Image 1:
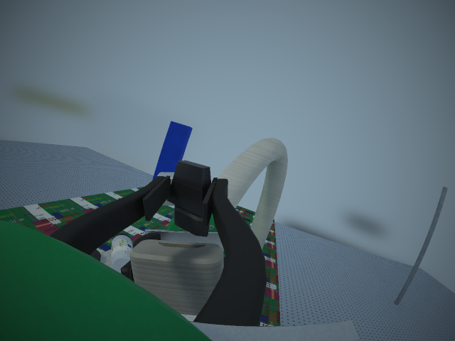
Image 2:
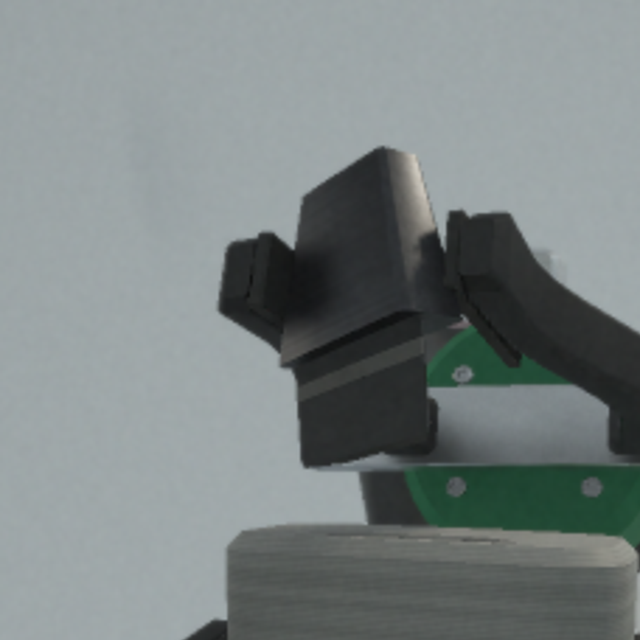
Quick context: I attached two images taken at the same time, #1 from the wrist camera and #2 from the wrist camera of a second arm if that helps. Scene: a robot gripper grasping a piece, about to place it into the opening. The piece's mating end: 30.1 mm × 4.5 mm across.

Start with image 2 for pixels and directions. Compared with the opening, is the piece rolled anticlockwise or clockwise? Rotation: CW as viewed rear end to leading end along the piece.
Clockwise
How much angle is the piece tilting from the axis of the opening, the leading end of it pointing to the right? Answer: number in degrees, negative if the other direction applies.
6
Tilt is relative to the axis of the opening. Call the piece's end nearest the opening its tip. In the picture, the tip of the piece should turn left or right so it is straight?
left
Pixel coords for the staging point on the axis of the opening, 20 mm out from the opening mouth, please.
[409, 390]
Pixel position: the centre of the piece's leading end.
[371, 452]
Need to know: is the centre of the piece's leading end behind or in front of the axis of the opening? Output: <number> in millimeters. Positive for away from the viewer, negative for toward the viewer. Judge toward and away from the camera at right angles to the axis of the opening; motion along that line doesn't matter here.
2
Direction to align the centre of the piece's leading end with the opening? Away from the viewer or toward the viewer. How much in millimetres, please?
2 mm toward
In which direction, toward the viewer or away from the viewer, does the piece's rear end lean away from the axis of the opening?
Away
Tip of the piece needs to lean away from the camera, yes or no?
Yes
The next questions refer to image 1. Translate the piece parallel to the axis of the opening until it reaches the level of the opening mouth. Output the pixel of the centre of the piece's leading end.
[188, 245]
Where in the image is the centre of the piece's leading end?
[187, 229]
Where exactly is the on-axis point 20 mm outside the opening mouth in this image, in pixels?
[178, 215]
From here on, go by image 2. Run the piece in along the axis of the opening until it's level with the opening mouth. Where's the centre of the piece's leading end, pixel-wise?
[370, 534]
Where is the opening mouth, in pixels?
[405, 536]
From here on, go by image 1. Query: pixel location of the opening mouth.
[180, 245]
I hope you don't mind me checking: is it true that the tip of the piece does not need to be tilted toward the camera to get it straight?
No
